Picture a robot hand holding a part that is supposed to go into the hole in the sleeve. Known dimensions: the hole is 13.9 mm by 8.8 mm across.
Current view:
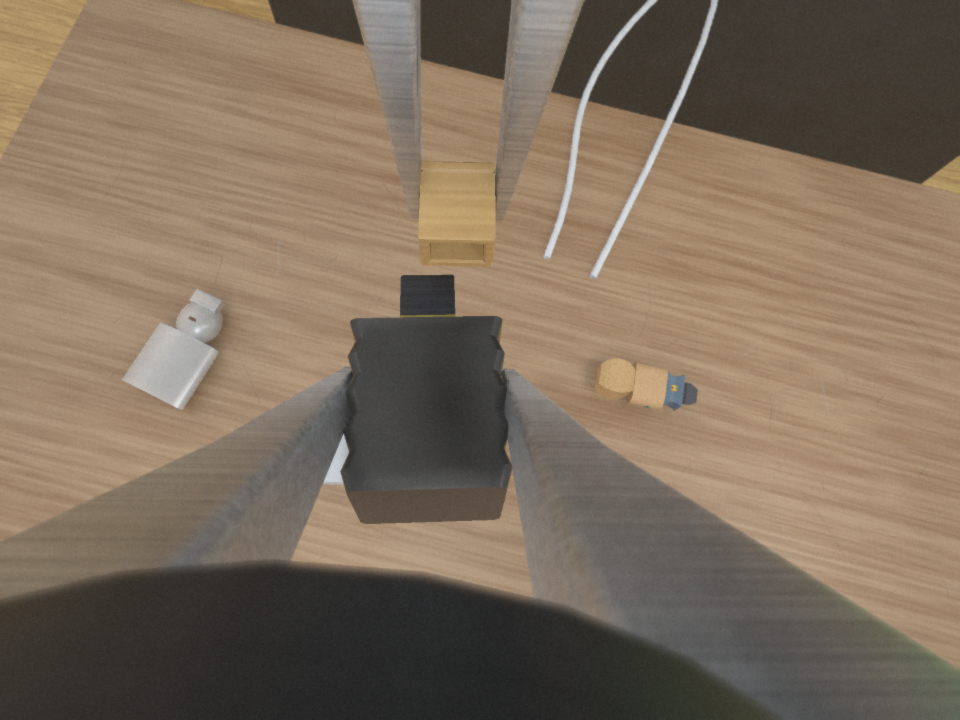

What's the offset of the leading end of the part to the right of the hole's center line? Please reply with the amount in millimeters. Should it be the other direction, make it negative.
-7.2
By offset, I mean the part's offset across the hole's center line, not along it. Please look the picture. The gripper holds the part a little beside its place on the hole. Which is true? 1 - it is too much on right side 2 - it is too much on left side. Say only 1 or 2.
2
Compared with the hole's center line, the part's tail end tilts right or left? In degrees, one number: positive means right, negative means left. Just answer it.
2
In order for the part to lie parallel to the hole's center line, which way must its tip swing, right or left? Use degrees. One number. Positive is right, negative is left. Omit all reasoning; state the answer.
2
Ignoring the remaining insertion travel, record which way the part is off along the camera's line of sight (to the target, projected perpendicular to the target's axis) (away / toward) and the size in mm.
Away, 3.1 mm
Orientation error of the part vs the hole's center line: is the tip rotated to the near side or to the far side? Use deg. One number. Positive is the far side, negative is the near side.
9
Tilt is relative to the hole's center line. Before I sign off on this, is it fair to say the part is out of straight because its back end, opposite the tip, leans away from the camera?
No
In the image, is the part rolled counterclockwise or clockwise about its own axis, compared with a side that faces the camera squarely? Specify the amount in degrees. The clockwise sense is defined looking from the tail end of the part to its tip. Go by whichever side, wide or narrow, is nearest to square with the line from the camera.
Counterclockwise, 2°
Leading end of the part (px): (428, 284)
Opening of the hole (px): (456, 253)
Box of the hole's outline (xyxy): [429, 244, 484, 262]
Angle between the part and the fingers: 46°
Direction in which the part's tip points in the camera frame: [-0.04, -0.88, 0.48]
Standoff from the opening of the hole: 7.6 mm
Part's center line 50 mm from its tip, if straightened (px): (421, 477)
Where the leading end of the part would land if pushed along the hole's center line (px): (428, 258)
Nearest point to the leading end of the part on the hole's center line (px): (456, 279)
